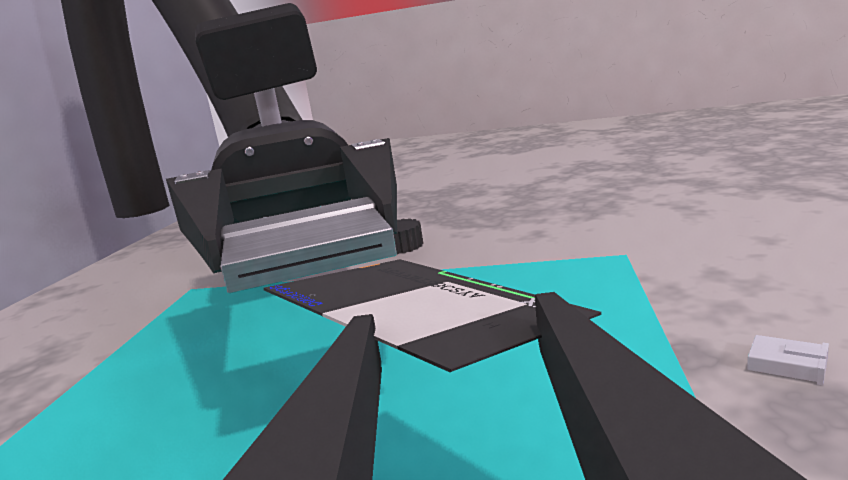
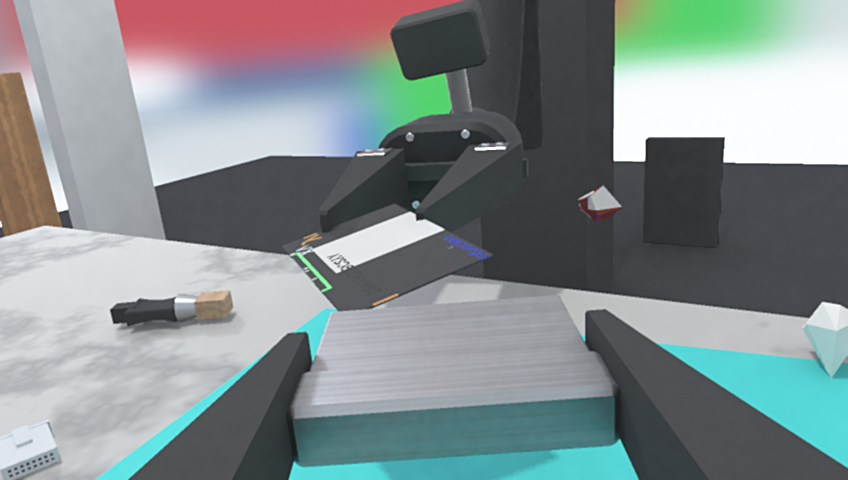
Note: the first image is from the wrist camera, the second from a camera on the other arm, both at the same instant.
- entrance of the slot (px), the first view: (312, 260)
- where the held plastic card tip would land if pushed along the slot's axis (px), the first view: (328, 252)
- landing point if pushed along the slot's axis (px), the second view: (422, 317)
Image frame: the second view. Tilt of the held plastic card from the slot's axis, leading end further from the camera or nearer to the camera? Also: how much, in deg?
0 deg
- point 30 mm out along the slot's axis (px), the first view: (320, 287)
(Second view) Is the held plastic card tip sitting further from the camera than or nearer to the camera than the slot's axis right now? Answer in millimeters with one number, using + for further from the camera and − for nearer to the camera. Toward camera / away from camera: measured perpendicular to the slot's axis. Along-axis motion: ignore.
-1.5
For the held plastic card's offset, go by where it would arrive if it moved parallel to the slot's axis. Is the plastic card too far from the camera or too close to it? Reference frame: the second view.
Too close to the camera, by 1.5 mm.
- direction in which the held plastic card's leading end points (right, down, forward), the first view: [-0.65, -0.14, 0.75]
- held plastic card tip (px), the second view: (422, 285)
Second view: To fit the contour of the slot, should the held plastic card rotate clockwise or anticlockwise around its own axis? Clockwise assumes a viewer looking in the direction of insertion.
anticlockwise
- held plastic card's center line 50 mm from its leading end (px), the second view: (368, 245)
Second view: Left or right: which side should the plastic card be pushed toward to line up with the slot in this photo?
right
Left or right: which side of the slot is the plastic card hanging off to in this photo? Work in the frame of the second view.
left
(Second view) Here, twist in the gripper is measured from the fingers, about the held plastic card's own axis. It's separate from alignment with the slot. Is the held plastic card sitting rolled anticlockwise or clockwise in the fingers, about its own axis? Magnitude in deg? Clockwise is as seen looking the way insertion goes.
clockwise, 8 deg
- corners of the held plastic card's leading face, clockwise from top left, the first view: (267, 286), (396, 259), (396, 262), (267, 289)
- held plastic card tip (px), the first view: (337, 273)
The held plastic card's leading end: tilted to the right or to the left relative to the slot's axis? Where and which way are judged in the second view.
right
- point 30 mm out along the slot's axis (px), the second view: (442, 283)
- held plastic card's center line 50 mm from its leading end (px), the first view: (434, 305)
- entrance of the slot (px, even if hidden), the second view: (445, 321)
